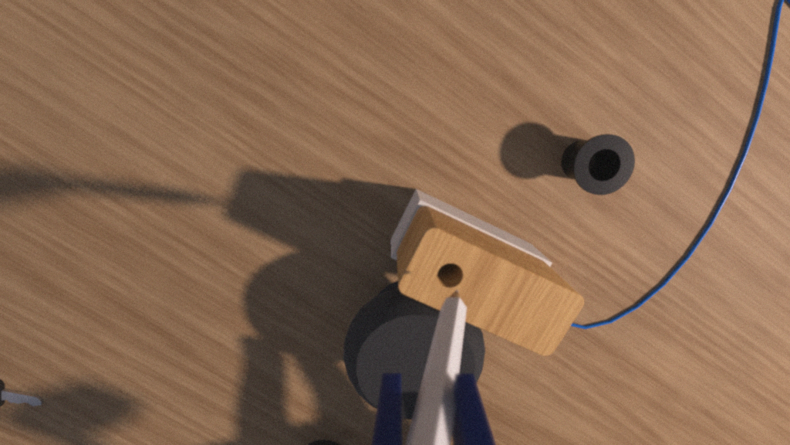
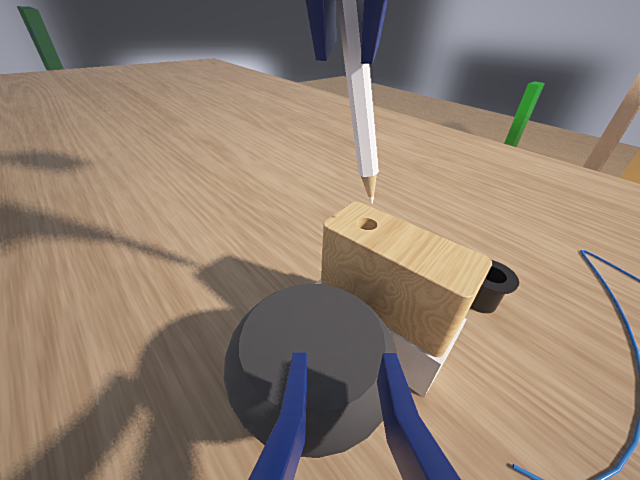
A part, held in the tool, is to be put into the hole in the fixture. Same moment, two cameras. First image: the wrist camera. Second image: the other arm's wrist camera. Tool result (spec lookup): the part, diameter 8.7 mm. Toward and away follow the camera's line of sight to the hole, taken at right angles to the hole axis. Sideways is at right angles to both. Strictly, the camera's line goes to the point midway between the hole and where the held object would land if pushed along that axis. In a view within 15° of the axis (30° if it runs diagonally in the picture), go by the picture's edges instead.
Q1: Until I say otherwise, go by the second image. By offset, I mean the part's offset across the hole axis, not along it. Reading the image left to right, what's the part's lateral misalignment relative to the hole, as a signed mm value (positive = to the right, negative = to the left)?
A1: +1 mm
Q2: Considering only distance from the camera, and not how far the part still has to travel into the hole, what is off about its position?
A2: It is too close to the camera
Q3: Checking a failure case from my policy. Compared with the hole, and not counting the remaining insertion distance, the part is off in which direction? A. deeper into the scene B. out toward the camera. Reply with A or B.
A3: B
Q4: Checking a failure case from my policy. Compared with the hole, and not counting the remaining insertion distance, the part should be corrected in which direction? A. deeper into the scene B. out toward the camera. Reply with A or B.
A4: A
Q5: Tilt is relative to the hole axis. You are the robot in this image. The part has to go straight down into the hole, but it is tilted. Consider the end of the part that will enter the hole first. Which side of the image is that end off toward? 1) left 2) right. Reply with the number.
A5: 2
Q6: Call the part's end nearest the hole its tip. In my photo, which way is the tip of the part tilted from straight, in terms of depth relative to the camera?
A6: Toward the camera
